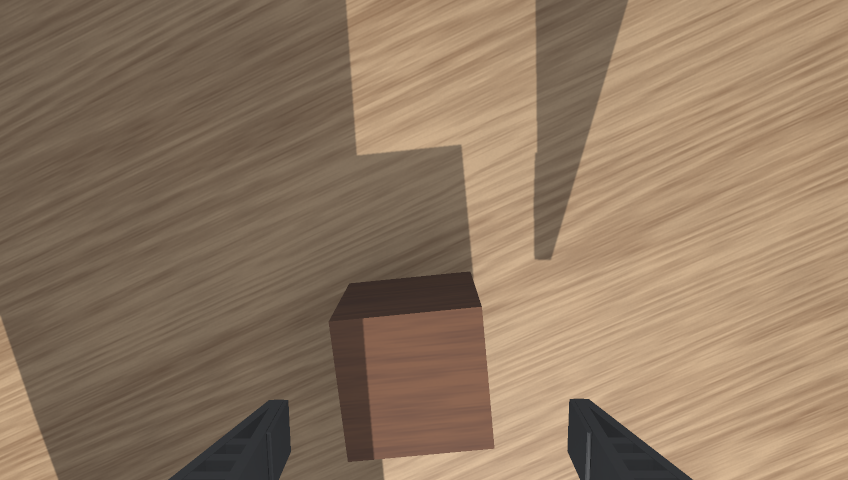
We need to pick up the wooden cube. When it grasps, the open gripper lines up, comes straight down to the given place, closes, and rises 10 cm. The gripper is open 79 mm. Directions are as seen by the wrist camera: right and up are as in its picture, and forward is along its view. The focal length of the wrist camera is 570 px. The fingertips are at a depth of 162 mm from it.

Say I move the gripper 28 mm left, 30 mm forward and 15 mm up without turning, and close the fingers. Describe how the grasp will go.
A finger hits the wooden cube on the way in.

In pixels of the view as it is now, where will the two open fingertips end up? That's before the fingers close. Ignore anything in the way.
(227, 351) and (462, 350)

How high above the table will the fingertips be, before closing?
16 mm

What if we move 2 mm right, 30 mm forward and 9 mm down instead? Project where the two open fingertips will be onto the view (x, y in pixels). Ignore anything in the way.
(316, 423) and (551, 423)

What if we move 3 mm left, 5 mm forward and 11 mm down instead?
(283, 458) and (552, 457)

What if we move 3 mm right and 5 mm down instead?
(301, 444) and (579, 443)

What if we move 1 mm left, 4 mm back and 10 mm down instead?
(283, 465) and (567, 465)

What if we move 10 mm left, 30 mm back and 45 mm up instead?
(218, 273) and (559, 272)

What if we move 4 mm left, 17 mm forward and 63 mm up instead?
(288, 207) and (539, 205)

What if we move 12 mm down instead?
(289, 469) and (568, 468)
